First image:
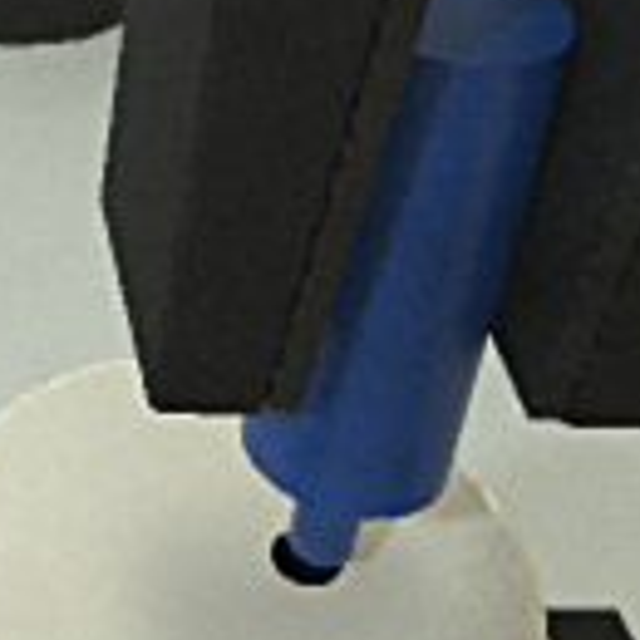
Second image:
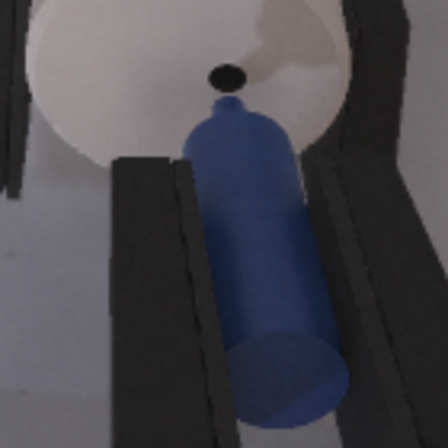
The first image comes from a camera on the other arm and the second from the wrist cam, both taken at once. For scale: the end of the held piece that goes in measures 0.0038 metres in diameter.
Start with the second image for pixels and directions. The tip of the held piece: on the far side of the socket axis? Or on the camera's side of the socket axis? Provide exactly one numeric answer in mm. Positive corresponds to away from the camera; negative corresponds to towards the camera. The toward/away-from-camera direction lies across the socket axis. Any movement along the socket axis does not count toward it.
1
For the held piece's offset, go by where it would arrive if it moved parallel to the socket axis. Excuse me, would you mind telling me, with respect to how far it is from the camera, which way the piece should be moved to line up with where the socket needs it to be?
Nearer the camera
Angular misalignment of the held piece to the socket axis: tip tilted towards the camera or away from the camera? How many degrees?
Away, 5°
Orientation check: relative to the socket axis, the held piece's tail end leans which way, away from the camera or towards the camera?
Towards
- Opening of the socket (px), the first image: (306, 557)
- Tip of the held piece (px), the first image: (320, 542)
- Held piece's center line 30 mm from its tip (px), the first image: (429, 96)
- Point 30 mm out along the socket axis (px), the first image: (386, 162)
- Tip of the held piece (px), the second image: (228, 109)
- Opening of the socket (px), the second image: (227, 78)
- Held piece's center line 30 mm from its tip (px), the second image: (270, 331)
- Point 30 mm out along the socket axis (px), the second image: (243, 312)
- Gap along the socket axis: 3 mm
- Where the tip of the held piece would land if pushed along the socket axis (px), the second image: (227, 88)
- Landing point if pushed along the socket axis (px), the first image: (313, 577)
